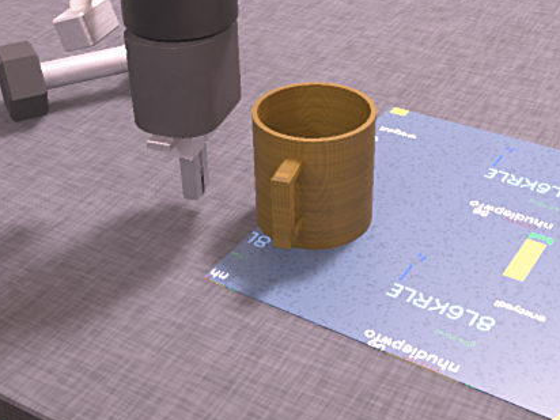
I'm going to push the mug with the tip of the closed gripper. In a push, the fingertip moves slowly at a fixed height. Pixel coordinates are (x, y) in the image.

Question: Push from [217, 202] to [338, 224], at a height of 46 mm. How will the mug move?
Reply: It slides, and turns counterclockwise by about 35° (seen from above).
